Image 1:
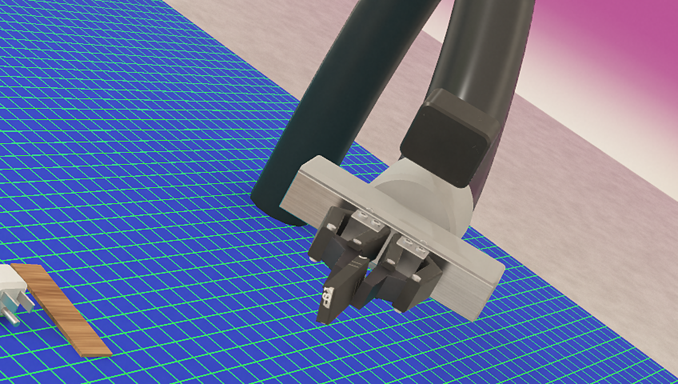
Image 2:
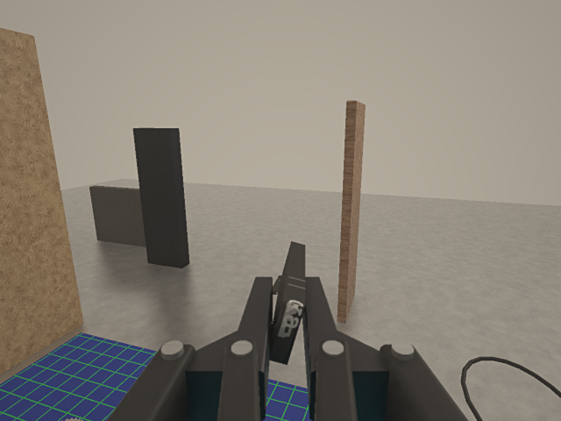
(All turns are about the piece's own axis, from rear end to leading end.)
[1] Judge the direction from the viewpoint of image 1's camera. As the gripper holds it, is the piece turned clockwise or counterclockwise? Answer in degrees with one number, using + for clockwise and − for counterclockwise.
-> -15
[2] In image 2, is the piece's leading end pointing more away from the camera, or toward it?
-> Away
